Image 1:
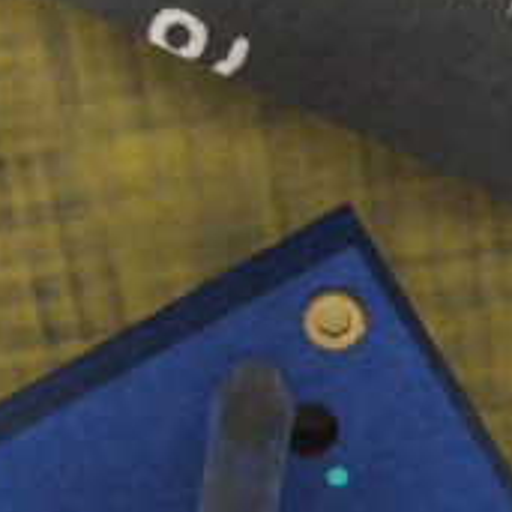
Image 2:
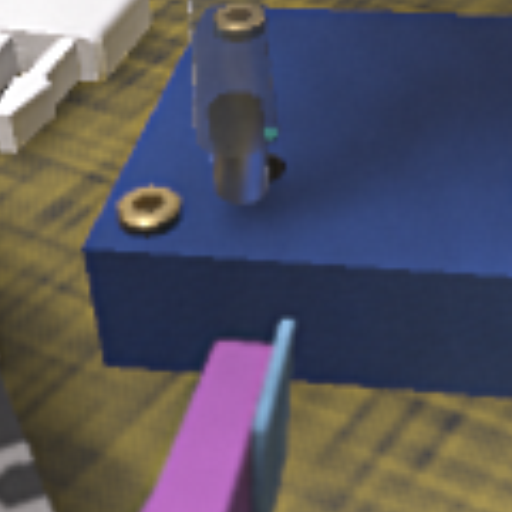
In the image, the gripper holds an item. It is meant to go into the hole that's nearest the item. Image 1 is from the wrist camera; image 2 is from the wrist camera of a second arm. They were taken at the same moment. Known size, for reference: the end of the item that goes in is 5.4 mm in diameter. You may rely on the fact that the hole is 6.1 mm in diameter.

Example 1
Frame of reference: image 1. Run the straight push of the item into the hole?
No. Swing the item's rear end 2.2° right, pivoting on its tip. Shift the item 5.3 mm right and 6.7 mm away from the camera. Then slide it straight in.

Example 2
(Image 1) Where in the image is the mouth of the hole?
[308, 430]

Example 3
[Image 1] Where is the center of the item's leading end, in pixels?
[256, 382]

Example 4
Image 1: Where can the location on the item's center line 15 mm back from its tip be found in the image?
[247, 446]

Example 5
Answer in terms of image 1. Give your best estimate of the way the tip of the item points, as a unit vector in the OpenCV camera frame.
[0.13, -0.35, 0.93]

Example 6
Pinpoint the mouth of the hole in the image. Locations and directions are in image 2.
[254, 168]

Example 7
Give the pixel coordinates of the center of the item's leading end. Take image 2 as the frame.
[242, 188]

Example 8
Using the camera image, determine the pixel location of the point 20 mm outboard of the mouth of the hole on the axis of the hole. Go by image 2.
[236, 1]

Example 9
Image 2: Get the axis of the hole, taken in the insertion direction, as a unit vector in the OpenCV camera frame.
[0.06, 0.84, 0.55]

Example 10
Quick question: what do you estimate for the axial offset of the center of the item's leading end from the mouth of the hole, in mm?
3.5

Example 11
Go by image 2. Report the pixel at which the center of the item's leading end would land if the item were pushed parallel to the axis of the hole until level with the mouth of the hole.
[245, 217]

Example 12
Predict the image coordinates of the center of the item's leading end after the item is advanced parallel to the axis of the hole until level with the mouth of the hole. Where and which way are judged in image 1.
[257, 369]
